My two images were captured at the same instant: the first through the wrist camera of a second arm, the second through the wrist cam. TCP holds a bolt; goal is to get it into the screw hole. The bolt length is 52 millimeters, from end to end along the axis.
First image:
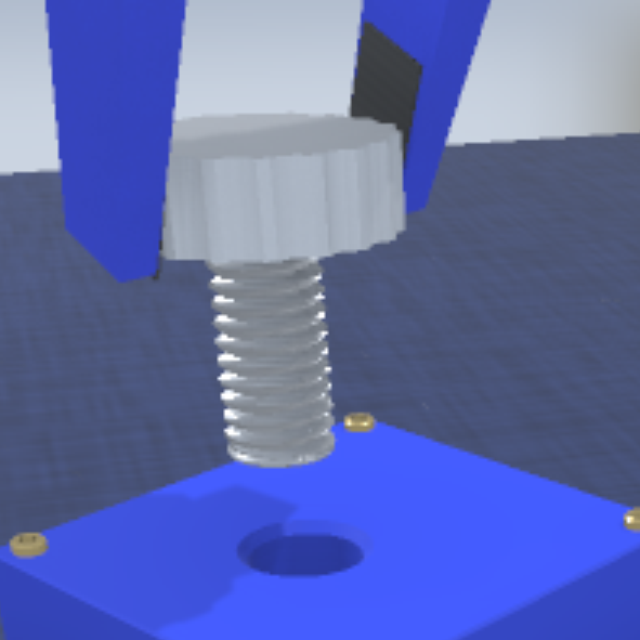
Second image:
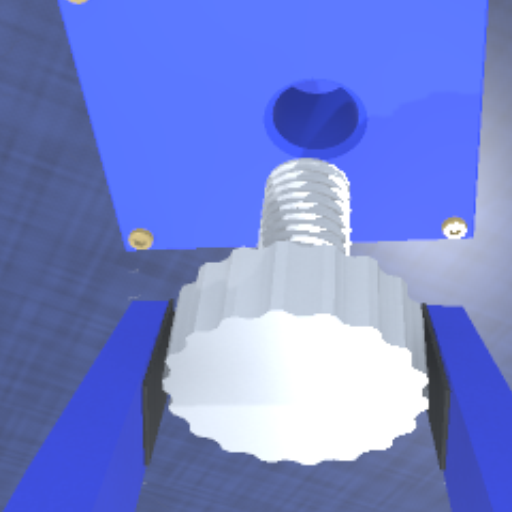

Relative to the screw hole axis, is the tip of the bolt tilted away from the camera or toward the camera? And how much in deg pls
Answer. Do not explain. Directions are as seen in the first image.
3° toward
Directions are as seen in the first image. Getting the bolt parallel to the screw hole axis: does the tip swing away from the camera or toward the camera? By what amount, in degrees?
3° away
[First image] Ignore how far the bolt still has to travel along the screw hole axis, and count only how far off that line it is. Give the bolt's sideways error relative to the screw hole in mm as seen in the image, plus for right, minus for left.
-2.8 mm
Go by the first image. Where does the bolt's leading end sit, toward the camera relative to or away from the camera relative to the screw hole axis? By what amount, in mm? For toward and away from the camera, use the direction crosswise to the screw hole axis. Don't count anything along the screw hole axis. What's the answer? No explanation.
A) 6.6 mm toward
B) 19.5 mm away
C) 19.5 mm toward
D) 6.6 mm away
D
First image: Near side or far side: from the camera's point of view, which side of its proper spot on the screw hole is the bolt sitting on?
Far side
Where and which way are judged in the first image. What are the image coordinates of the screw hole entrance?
(305, 547)
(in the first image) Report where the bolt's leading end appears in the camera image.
(281, 451)
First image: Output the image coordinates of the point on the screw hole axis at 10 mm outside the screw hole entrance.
(301, 495)
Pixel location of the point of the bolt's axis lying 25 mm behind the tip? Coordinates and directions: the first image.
(269, 308)
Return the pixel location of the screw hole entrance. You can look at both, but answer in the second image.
(315, 121)
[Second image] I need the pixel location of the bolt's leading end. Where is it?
(307, 187)
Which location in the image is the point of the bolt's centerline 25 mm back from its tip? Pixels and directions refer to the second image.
(302, 273)
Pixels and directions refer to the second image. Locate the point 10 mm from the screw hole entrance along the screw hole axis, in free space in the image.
(315, 147)
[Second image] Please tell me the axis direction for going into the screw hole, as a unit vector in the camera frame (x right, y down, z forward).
[0.02, -0.55, 0.83]
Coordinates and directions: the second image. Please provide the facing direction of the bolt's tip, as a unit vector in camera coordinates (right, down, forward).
[0.05, -0.59, 0.81]
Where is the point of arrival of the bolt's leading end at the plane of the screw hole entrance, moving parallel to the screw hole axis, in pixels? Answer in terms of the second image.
(308, 143)
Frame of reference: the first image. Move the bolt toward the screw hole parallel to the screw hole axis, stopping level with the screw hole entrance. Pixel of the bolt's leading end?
(288, 533)
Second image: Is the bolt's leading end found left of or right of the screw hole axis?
left
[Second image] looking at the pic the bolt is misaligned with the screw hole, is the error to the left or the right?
to the left
